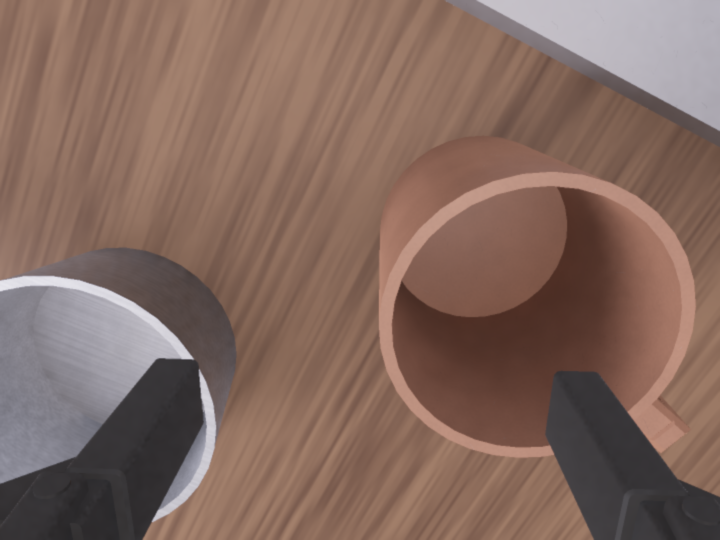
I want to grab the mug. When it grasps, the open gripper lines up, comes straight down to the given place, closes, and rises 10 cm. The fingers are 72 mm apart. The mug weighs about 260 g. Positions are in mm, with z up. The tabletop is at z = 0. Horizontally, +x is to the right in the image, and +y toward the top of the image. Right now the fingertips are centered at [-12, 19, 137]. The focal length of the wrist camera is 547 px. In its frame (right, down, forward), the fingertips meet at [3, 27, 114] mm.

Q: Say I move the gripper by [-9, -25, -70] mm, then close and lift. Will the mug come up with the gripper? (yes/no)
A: yes

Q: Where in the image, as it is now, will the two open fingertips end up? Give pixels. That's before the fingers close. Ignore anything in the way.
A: [246, 348] and [454, 354]

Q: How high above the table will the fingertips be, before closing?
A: 67 mm

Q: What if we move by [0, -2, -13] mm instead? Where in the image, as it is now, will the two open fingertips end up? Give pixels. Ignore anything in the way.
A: [220, 367] and [531, 377]

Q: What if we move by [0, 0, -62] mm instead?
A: [263, 287] and [491, 294]

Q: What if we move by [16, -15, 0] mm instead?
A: [282, 453] and [618, 465]
